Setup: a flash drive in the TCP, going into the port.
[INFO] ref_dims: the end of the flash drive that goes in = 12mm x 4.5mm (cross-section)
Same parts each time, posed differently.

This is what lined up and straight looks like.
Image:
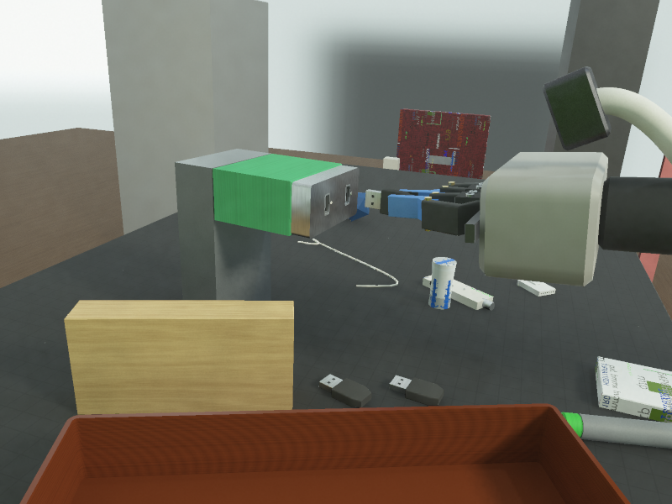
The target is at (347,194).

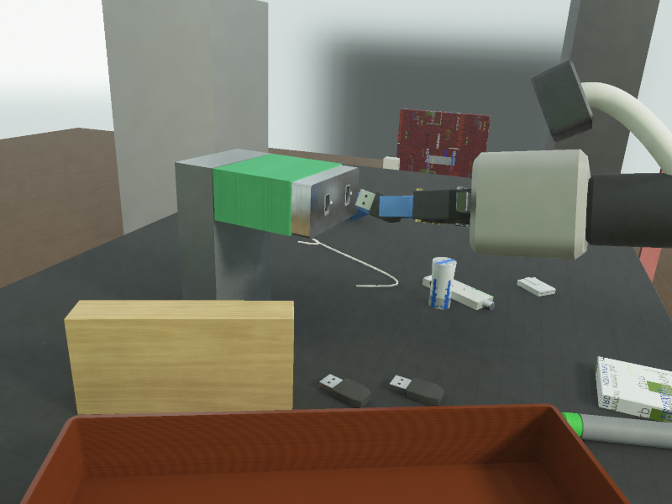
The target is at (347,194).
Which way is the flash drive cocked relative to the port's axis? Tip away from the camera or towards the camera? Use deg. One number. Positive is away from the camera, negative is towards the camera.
-2.1
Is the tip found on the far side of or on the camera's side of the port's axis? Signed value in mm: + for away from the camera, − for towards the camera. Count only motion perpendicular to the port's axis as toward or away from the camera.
2.3
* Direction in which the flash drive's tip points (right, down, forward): [-0.86, -0.38, 0.36]

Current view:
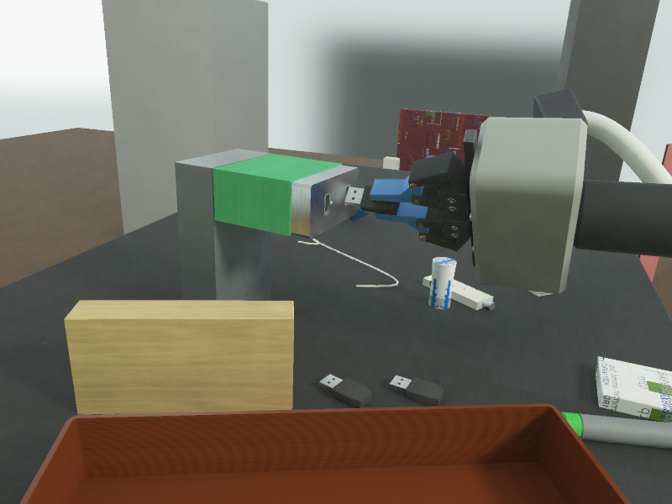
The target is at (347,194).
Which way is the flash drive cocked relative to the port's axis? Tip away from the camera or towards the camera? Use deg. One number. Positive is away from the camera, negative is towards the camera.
-5.4
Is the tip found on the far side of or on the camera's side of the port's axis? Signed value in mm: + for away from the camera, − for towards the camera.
-2.5
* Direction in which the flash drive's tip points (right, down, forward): [-0.93, -0.17, 0.33]

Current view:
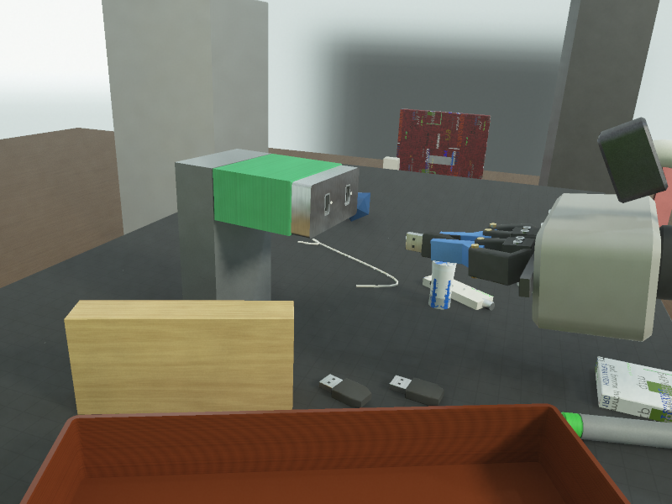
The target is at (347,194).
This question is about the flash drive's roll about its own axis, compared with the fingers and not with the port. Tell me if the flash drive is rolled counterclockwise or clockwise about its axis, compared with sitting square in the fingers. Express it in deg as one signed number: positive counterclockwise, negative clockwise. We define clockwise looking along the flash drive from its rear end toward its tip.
0.0
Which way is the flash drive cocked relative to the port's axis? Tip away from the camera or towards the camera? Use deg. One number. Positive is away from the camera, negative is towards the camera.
0.9
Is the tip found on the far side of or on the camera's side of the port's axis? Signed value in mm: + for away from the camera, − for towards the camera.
9.0
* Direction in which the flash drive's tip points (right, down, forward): [-0.88, -0.18, 0.43]

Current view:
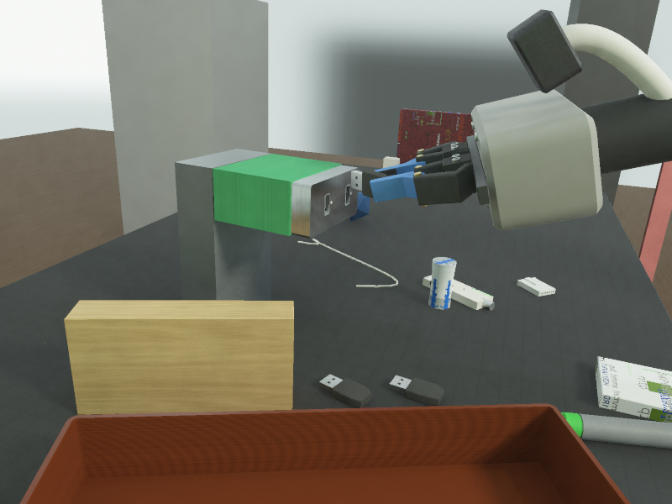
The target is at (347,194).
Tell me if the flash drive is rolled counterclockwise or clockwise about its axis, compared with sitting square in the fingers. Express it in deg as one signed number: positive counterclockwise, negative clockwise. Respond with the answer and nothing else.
0.5
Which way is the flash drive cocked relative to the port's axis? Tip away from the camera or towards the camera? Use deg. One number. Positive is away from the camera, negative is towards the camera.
19.3
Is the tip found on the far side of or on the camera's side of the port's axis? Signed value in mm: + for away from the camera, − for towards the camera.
-2.7
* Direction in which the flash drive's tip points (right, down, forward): [-0.68, -0.28, 0.68]
